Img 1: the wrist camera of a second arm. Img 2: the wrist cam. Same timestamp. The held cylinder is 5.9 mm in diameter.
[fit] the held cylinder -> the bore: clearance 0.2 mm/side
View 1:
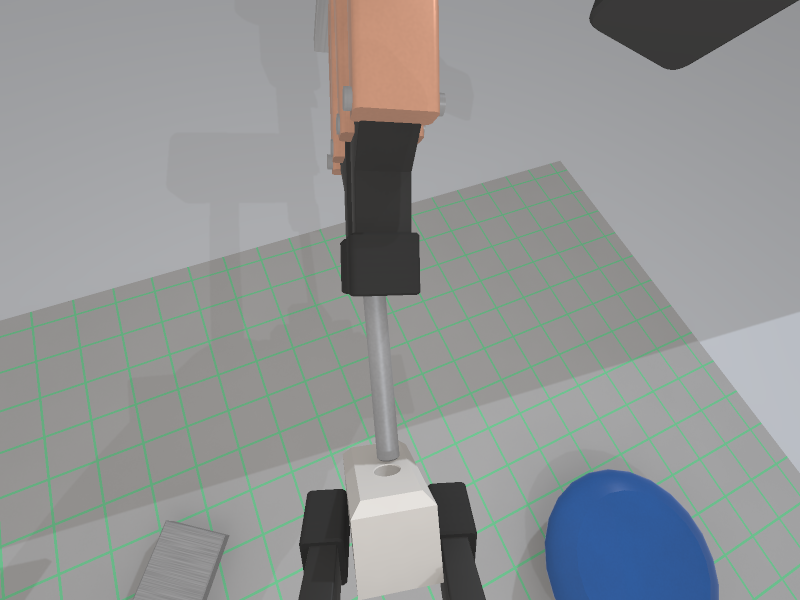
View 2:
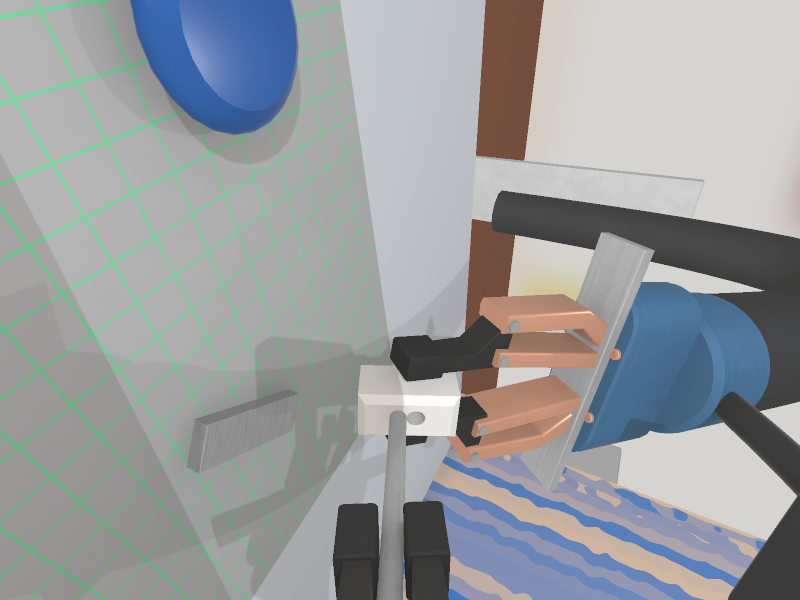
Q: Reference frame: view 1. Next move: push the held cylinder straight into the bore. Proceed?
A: Not yet. Tilt the held cylinder's tail end 3° toward the camera, pivoting on its leading end. Shift the held cylinder 0.0006 m left and 0.0064 m toward the camera. Then push it straight in.
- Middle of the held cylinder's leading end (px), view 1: [388, 457]
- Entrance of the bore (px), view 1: [386, 469]
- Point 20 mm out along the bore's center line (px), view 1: [379, 389]
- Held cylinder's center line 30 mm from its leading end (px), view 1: [378, 342]
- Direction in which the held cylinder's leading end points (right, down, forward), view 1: [0.09, 1.00, -0.01]
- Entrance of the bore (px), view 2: [415, 419]
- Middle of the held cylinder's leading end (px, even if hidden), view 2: [398, 416]
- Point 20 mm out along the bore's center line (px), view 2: [419, 464]
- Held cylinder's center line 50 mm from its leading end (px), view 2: [391, 554]
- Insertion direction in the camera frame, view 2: [-0.02, -0.44, 0.90]
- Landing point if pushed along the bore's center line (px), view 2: [398, 415]
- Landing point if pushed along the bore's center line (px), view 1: [388, 458]
